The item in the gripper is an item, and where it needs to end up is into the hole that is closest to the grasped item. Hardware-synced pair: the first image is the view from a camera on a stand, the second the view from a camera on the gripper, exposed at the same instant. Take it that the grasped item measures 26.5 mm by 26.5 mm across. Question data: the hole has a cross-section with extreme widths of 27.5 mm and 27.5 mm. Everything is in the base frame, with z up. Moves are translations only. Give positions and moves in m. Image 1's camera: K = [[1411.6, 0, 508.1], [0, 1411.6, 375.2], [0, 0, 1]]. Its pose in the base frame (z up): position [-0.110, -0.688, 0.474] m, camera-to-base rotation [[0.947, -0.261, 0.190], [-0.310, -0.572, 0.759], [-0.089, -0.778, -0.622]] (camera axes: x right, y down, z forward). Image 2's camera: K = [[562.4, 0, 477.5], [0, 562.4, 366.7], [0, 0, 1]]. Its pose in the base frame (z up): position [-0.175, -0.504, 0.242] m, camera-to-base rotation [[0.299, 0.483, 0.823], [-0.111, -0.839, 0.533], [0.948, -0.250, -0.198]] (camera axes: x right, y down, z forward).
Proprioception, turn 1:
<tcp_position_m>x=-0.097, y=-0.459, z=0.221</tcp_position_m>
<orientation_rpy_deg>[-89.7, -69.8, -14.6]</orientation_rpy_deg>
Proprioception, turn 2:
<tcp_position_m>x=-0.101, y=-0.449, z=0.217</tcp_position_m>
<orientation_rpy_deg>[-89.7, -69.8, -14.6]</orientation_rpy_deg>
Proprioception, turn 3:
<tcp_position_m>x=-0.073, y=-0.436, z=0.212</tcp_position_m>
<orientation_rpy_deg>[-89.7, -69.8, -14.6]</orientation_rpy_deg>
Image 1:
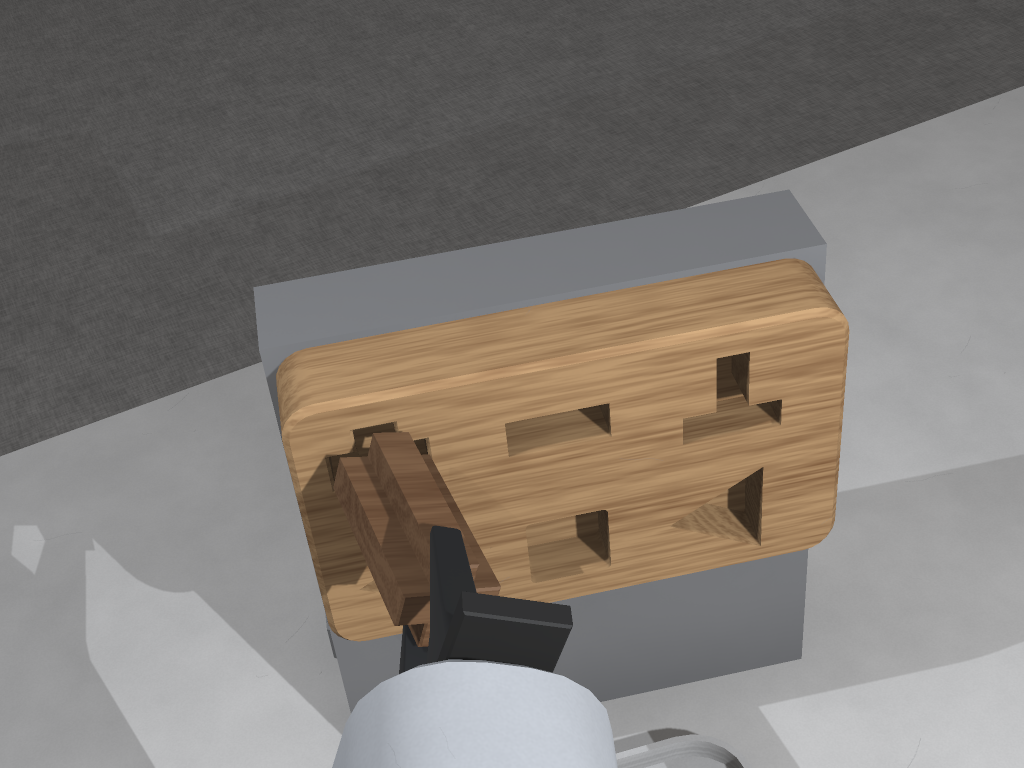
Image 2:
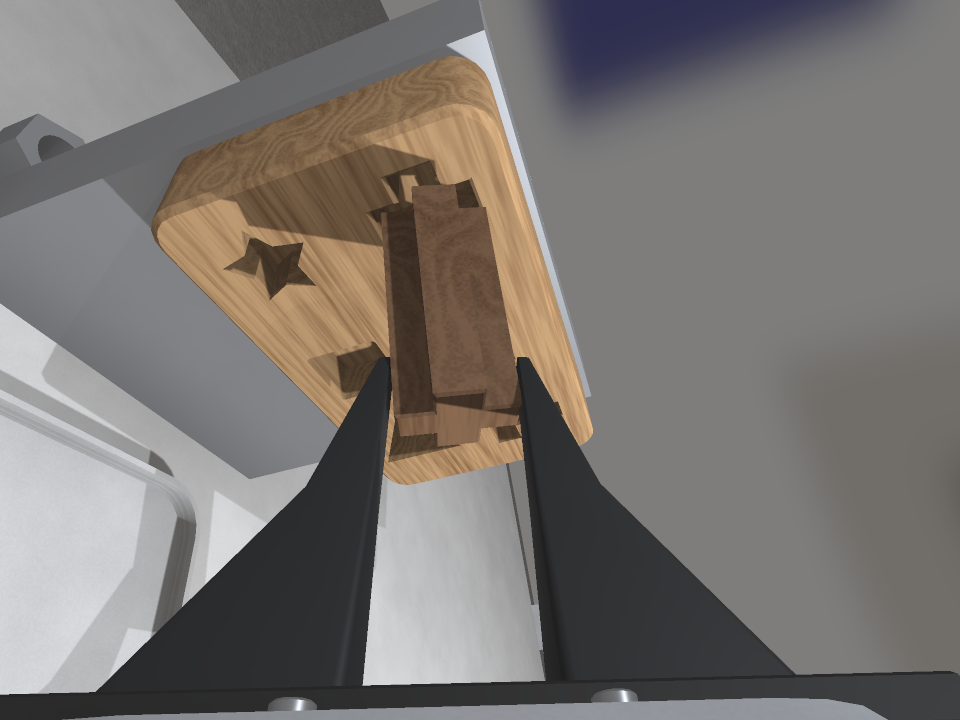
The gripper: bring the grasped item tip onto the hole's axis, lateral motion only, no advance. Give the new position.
x=-0.073, y=-0.436, z=0.210

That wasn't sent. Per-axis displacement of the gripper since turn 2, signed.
x=0.028, y=0.013, z=-0.005
